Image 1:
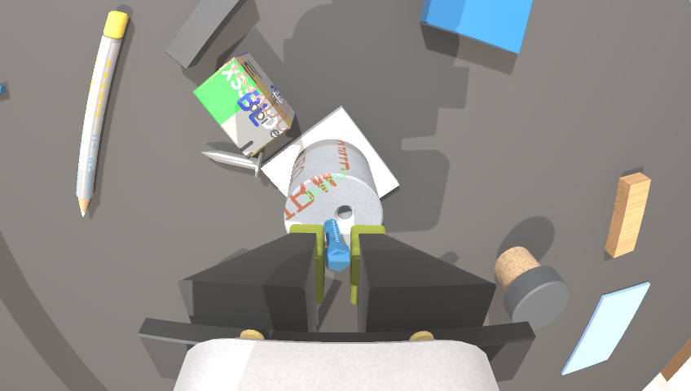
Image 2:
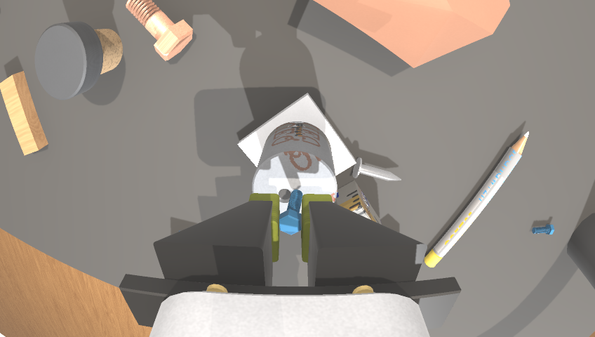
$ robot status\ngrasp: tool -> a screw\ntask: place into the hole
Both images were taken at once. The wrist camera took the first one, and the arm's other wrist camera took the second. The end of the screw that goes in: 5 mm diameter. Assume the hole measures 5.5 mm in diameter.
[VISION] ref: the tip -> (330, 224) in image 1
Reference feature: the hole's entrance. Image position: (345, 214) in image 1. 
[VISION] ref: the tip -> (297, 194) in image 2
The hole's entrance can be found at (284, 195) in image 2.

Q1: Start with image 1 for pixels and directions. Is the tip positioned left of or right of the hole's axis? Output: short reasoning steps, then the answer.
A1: Tip at (330, 224), hole at (345, 214)
Gap along the axis ≈ 2.7 mm
Pushed straight in, it lands at (330, 220)
Its miss has a component of 15.3 px left
Scale that way ≈ 2.79 px/mm
Offset = 15.3 / 2.79 = 5.5 mm
=> left
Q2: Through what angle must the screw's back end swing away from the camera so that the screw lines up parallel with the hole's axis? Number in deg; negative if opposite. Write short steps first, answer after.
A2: If it were straight, the screw would be seen about 32° from end-on
It's seen about 32° from end-on
Its back end leans 32 - 32 = 0°
=> 0
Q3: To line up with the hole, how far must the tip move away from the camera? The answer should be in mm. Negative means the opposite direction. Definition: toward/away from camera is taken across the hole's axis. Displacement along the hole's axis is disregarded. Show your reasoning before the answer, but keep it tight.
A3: Image 1: tip at (330, 224), hole at (345, 214)
Image 2: tip at (297, 194), hole at (284, 195)
Let g be the gap along the axis, d the offset away from image 1's camera, and s the offset to the right in image 1
s ≈ -5.5 mm
In image 1 it looks 2.9 mm out along the axis: 0.5 g + 0.86 d + 0.04 s = 2.9
In image 2 it looks -1.1 mm out along the axis: 0.53 g - 0.83 d + 0.16 s = -1.1
Solving: g = 2.8 mm, d = 2.0 mm
=> -2.0
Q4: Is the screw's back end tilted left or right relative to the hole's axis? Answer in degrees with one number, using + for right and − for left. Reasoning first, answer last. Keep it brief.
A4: Tip at (330, 224)
20 mm back along its center line: (337, 258)
If it were straight, that would be at (332, 258)
The difference has a component of 5.8 px right
At about 3.26 px/mm, that's 5.8 / 3.26 = 1.8 mm
Its back end leans asin(1.8 / 20) = 5° that way, so its tip points left
=> +5
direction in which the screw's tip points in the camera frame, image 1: [-0.15, -0.45, 0.88]
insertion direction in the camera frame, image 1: [-0.07, -0.45, 0.89]
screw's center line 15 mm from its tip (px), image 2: (292, 215)
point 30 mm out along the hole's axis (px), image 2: (278, 241)
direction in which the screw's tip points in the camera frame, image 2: [0.11, -0.44, 0.89]
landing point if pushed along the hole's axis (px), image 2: (297, 191)
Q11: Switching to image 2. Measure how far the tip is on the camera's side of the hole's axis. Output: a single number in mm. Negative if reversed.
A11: +2.8
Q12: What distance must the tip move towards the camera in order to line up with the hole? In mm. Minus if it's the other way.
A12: -2.8
